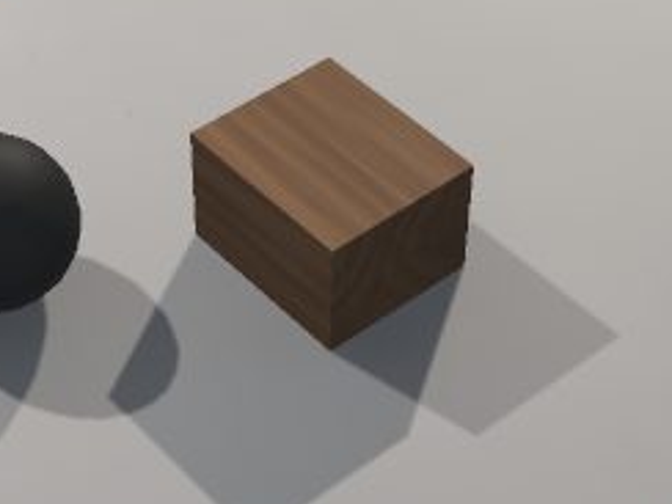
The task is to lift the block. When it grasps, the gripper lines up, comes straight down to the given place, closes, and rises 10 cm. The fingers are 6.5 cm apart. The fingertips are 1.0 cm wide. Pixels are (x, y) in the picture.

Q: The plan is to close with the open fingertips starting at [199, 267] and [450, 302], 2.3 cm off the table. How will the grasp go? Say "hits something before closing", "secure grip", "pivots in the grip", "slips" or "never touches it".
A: slips
